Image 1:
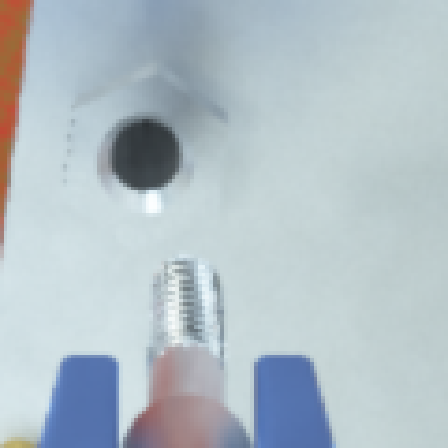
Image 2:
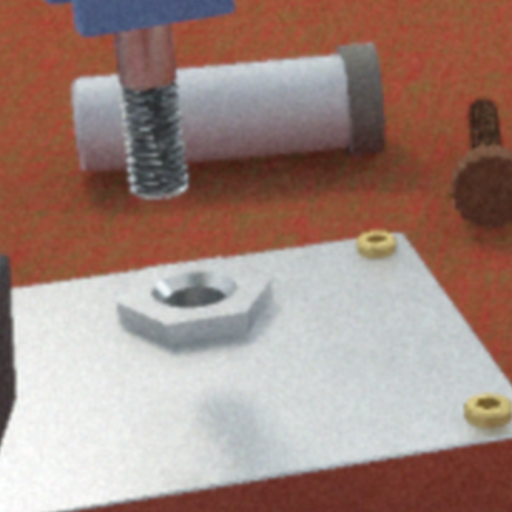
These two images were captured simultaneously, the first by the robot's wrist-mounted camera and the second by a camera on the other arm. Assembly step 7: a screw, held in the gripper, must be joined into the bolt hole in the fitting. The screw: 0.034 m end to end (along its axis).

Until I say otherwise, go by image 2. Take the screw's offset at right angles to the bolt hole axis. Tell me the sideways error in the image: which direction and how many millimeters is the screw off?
Left, 3.4 mm
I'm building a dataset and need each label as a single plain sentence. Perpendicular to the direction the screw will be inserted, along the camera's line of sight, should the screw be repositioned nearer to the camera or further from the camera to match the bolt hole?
It should be repositioned further from the camera.
